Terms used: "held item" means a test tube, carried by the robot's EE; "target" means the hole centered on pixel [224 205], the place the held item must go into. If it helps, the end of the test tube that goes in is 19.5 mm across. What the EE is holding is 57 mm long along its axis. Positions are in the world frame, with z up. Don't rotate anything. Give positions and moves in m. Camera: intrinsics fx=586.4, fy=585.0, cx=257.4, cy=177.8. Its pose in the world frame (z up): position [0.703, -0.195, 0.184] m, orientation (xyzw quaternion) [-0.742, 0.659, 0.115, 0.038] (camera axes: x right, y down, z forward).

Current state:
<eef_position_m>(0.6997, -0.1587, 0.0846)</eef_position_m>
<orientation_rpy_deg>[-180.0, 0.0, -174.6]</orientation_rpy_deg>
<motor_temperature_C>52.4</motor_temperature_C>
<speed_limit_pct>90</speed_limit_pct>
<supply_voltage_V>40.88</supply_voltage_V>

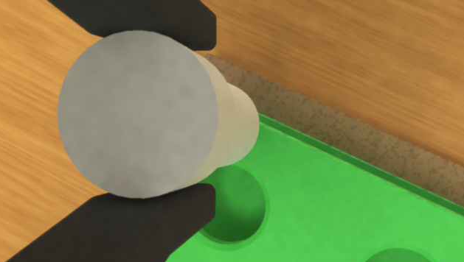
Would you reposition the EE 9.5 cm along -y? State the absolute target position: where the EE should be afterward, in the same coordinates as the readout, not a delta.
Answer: (0.6997, -0.2537, 0.0846)
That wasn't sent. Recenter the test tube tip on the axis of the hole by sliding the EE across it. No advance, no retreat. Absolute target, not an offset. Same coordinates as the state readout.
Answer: (0.6788, -0.1591, 0.0846)
